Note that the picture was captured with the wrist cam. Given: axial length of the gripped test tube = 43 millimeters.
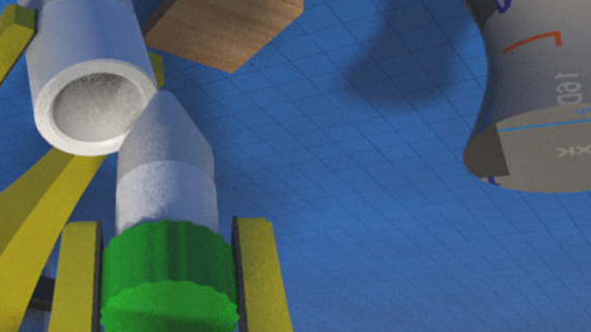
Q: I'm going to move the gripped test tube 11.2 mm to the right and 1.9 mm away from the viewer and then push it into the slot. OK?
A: Not yet. That move goes the wrong way. Swing the gripped test tube's tail end 10.9 degrees to the right, pivoting on its leading end. Move the gripped test tube 11.2 mm to the left and 1.9 mm away from the viewer. Then slide it straight in.
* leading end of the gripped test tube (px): x=163, y=98
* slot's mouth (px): x=98, y=111
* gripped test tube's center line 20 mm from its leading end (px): x=165, y=190
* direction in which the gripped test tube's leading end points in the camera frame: [0.00, -0.73, 0.68]
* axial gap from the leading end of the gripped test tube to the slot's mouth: 3.3 mm
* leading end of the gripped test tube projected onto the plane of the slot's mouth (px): x=159, y=86
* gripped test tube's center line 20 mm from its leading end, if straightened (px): x=190, y=184
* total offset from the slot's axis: 11.4 mm
